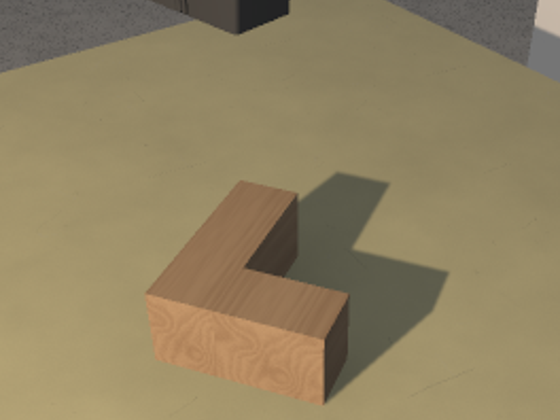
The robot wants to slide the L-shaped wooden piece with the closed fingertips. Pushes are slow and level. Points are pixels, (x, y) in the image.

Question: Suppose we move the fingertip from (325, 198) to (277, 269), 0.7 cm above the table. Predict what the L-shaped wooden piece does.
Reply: It slides along with almost no turn.
